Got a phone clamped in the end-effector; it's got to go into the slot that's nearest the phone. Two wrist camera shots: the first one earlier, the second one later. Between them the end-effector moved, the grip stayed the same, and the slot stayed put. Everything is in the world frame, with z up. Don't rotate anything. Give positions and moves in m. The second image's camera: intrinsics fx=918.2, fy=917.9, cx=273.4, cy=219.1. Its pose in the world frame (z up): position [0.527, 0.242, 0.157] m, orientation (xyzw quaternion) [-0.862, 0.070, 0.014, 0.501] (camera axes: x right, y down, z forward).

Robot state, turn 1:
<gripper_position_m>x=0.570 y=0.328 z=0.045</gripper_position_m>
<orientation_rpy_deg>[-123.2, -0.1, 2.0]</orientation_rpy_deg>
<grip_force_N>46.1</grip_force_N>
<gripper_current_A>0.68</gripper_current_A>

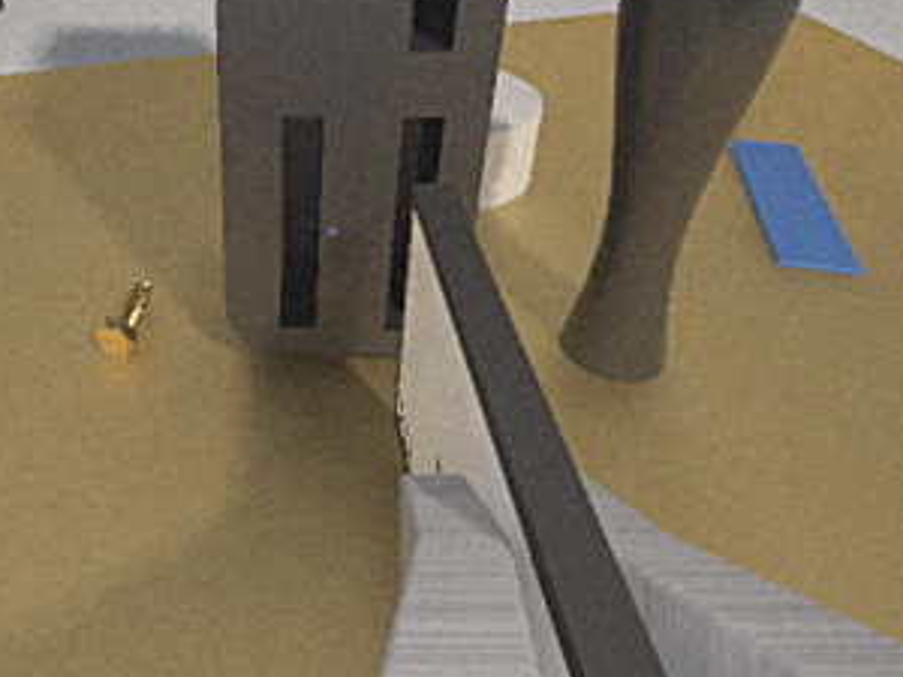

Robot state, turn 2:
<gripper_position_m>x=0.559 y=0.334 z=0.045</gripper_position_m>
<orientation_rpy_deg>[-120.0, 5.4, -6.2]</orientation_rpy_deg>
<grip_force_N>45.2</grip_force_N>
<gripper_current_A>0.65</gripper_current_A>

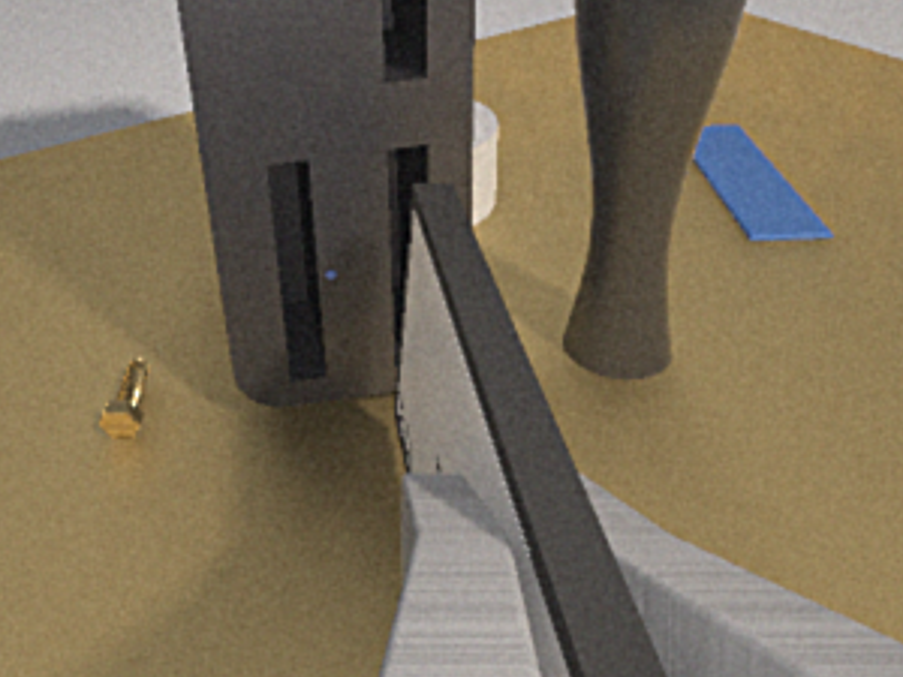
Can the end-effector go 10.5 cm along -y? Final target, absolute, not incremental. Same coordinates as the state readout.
x=0.559 y=0.229 z=0.045
